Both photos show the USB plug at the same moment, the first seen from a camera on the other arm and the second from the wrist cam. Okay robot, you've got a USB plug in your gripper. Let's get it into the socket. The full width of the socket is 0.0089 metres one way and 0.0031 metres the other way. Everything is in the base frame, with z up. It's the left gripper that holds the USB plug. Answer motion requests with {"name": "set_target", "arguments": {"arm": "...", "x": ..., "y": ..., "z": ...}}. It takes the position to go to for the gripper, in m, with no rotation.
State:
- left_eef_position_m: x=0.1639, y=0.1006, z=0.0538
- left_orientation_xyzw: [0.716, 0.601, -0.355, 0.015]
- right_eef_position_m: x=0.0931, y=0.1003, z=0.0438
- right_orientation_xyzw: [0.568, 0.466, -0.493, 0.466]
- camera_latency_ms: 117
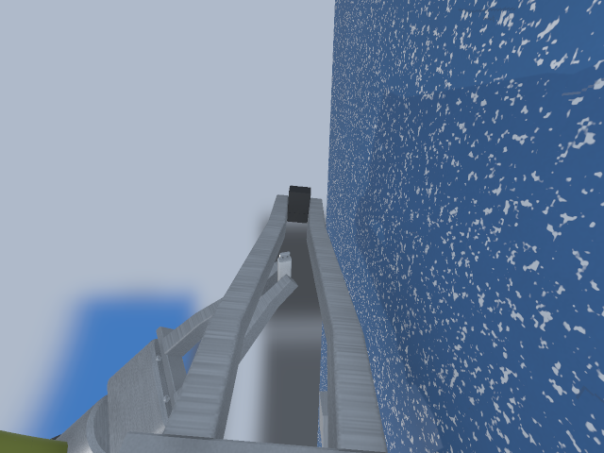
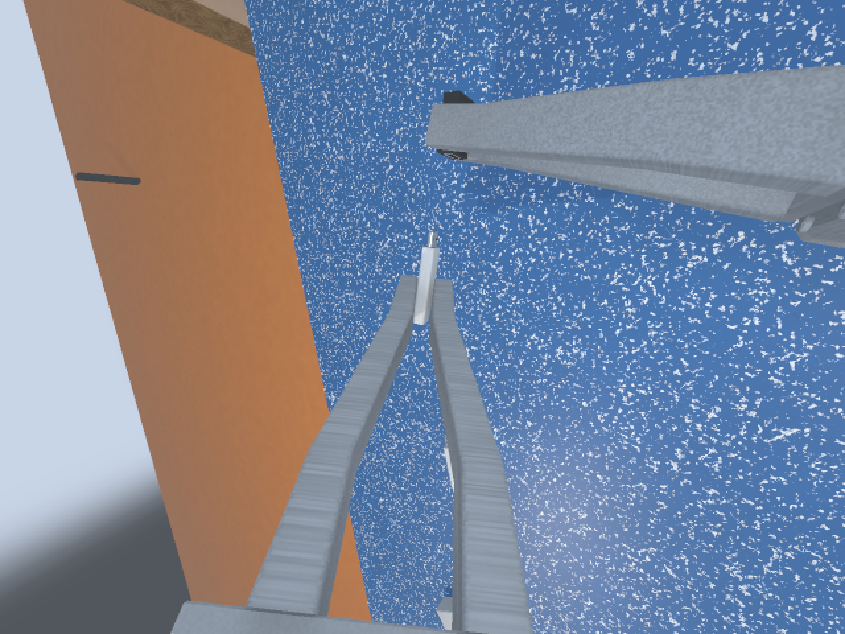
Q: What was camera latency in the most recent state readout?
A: 117 ms
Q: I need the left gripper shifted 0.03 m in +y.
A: {"name": "set_target", "arguments": {"arm": "left", "x": 0.1639, "y": 0.1306, "z": 0.0538}}
